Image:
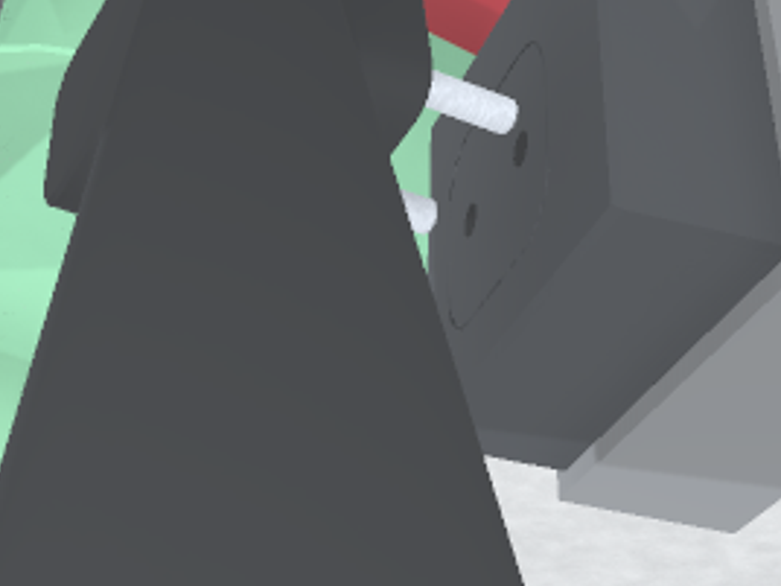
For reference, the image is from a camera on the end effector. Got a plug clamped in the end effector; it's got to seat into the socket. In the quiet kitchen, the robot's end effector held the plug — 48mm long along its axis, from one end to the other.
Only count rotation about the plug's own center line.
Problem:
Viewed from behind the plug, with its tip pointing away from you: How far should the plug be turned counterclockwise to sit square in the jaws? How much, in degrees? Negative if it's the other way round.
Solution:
4
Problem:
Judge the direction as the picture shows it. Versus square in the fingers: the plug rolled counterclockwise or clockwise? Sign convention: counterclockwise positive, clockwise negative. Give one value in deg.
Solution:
-4
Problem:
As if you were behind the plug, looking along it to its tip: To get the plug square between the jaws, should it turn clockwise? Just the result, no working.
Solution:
no
